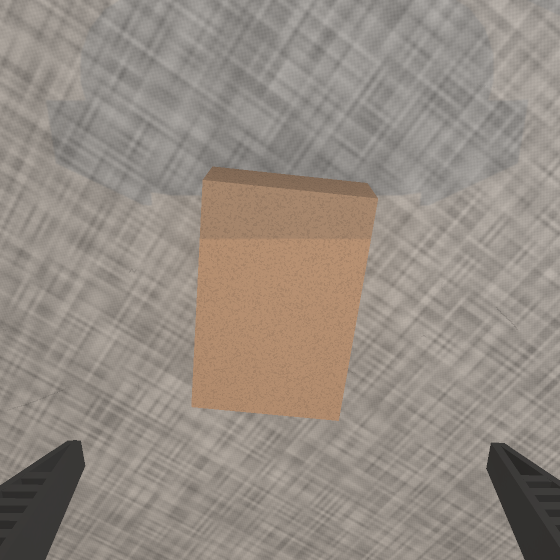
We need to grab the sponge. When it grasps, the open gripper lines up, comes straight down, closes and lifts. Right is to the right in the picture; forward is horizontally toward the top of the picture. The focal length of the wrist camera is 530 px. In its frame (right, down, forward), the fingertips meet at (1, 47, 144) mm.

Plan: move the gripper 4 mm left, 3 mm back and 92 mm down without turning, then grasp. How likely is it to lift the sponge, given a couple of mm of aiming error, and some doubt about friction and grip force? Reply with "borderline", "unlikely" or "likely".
borderline

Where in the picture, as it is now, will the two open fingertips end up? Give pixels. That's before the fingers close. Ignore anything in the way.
(149, 314) and (402, 315)

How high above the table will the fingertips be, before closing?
27 mm
